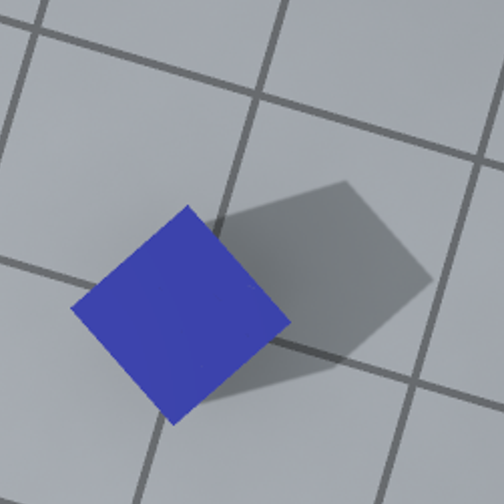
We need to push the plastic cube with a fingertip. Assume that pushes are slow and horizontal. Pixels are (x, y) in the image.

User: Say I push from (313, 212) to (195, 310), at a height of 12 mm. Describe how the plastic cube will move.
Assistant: It slides along with almost no turn.
